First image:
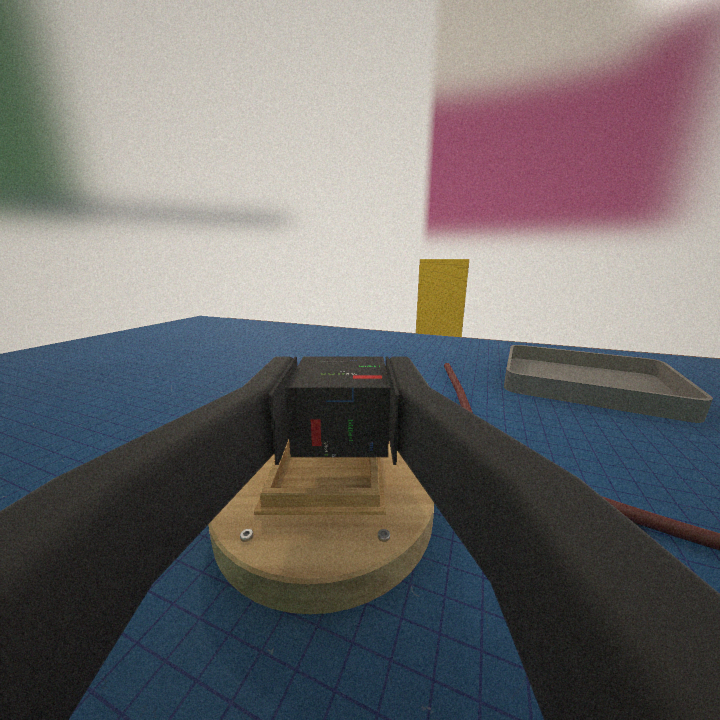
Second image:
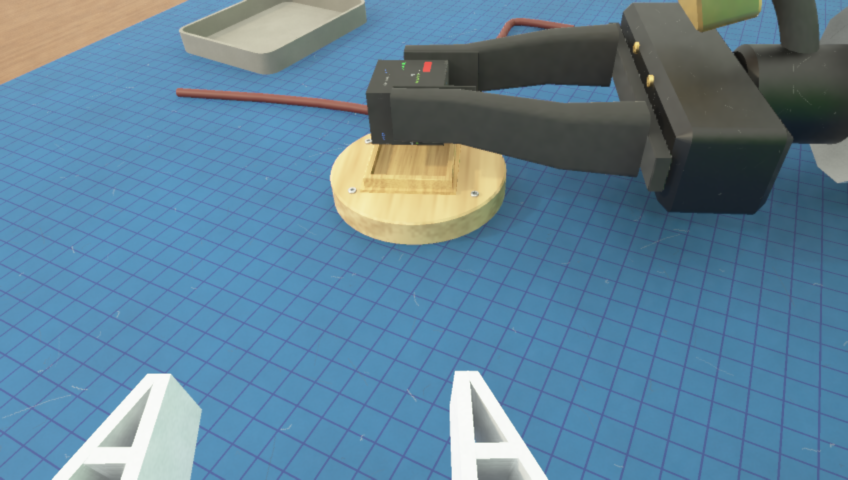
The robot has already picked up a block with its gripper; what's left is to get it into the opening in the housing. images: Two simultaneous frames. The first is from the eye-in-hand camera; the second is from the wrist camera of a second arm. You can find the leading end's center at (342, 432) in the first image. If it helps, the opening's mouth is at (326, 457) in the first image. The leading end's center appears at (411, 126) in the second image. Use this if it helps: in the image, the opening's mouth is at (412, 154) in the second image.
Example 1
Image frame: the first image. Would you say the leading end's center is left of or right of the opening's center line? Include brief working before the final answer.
Leading end at (342, 432), opening at (326, 457)
Gap along the axis ≈ 12.0 mm
Pushed straight in, it lands at (342, 457)
Its miss has a component of 16.4 px right
Scale that way ≈ 2.39 px/mm
Offset = 16.4 / 2.39 = 6.9 mm
=> right
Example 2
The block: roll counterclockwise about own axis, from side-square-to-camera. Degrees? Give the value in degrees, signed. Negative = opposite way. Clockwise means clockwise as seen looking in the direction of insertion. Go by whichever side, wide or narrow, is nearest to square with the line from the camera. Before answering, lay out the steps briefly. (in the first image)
Across its leading end, its midline runs from (299, 432) to (384, 432)
Square to the camera, that would run from (299, 433) to (384, 430)
So it's rolled about 4° clockwise
=> -4
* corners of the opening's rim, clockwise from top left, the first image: (291, 434), (368, 434), (371, 488), (270, 488)
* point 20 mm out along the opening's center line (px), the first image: (324, 414)
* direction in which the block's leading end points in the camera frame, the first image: [0.00, 0.95, 0.30]
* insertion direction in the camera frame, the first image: [0.00, 0.95, 0.30]
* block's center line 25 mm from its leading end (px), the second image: (408, 79)
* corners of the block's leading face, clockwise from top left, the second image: (383, 108), (449, 109), (443, 145), (371, 144)
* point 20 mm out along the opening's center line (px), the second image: (410, 119)
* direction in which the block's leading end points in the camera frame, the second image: [0.04, 0.75, 0.66]
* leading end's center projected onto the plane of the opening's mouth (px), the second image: (413, 146)
